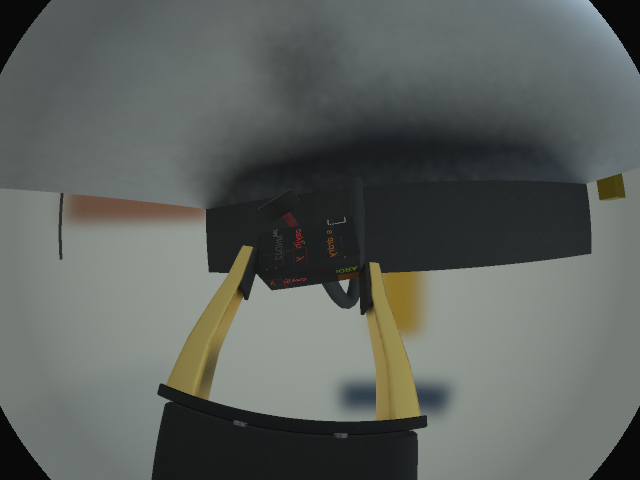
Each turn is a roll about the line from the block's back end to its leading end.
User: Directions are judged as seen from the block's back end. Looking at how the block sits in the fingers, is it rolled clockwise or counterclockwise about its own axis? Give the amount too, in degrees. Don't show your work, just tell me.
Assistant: Counterclockwise, 17 degrees
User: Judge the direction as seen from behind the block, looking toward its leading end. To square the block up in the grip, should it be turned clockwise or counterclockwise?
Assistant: Clockwise
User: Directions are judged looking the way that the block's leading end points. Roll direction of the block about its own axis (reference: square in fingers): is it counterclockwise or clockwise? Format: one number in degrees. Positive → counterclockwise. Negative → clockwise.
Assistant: 17
